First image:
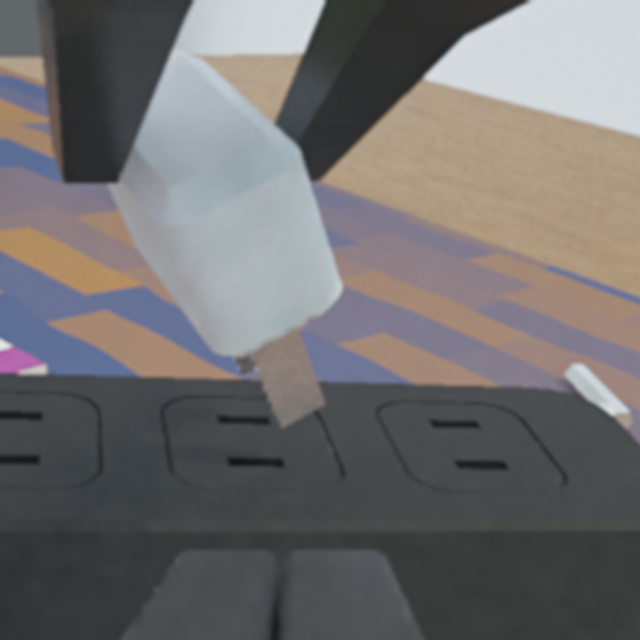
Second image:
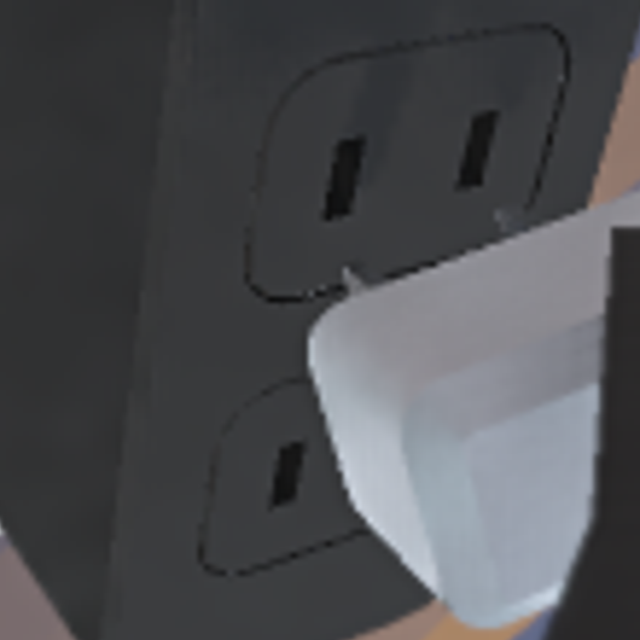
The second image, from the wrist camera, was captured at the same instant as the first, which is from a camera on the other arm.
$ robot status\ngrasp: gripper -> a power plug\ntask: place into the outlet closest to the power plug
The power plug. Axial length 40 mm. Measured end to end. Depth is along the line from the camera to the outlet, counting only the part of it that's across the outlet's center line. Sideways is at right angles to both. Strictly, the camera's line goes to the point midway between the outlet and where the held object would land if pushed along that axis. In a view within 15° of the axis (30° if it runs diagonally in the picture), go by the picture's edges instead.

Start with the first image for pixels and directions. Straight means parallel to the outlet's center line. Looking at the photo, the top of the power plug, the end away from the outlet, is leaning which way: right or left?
left
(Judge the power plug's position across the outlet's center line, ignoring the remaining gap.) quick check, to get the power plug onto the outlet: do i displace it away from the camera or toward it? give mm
away from the camera, 2.6 mm
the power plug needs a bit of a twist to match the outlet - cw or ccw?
cw
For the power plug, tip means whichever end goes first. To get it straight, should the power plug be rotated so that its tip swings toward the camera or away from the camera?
Toward the camera
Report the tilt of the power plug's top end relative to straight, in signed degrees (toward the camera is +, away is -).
+20°
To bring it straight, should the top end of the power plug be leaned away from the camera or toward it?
Lean it 20 degrees away from the camera.
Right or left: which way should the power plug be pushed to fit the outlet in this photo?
It should be pushed to the left.
